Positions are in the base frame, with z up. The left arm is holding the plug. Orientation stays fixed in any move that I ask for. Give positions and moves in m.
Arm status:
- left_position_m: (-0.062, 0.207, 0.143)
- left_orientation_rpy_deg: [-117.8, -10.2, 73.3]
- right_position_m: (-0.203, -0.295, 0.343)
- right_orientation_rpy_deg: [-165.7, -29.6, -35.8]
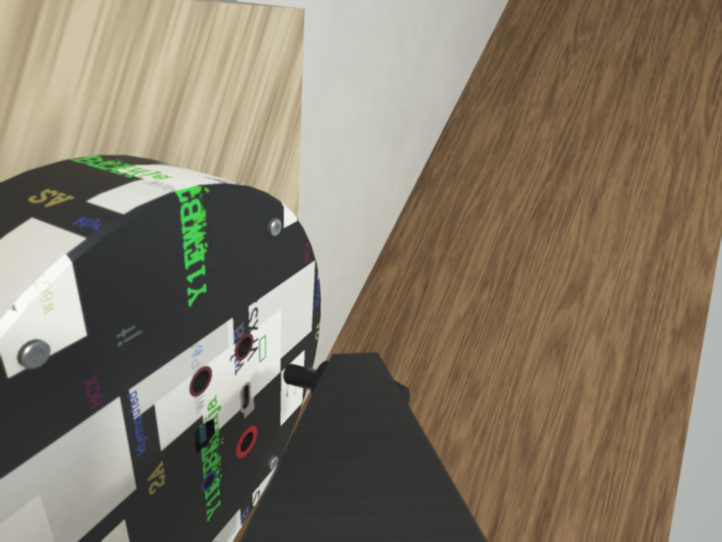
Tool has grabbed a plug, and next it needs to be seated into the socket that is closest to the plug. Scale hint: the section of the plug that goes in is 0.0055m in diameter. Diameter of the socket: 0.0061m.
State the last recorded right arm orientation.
[-165.7, -29.6, -35.8]
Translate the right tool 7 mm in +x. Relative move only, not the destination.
(0.007, 0.000, 0.000)
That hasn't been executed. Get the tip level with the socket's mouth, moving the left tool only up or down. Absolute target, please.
(-0.062, 0.207, 0.126)
